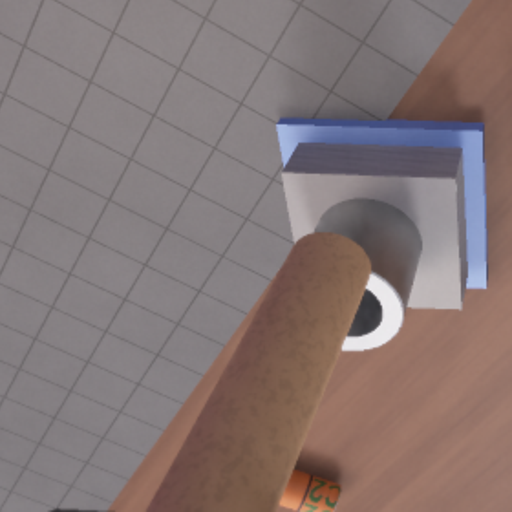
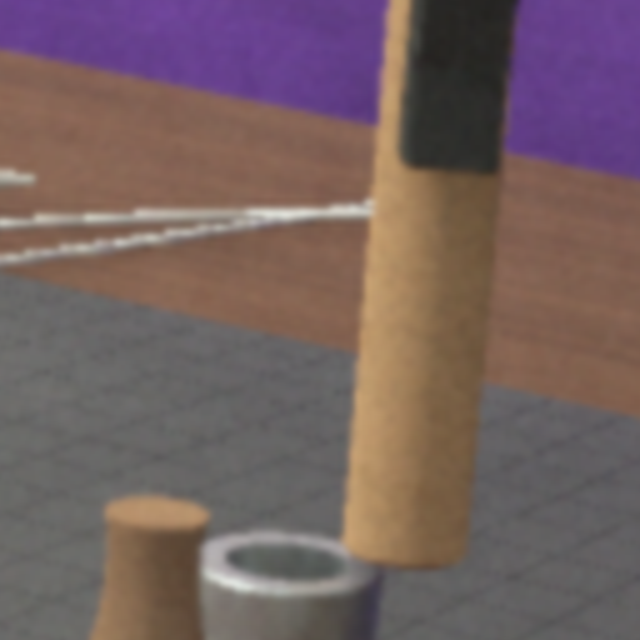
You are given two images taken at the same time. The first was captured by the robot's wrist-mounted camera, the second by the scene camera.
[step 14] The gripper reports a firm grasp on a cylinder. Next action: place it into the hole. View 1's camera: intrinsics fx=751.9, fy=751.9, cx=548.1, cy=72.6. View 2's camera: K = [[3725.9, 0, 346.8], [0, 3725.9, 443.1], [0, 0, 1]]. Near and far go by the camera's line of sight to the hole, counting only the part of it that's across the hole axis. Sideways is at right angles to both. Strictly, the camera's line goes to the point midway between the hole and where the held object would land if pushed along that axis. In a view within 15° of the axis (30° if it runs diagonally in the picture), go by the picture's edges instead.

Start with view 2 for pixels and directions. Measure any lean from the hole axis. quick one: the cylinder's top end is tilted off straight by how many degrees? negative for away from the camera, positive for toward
-2°
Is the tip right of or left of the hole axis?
right
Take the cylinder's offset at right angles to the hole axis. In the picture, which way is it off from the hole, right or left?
right
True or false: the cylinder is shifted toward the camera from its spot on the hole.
False
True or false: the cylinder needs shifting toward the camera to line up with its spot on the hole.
True
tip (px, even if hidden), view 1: [332, 261]
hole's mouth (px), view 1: [344, 309]
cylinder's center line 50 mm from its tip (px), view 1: [219, 499]
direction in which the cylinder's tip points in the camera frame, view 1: [0.07, -0.47, 0.88]
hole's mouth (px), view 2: [287, 561]
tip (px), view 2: [404, 554]
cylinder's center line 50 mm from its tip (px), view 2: [437, 184]
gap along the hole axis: 1.9 mm
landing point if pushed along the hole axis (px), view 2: [403, 568]
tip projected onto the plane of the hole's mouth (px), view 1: [334, 254]
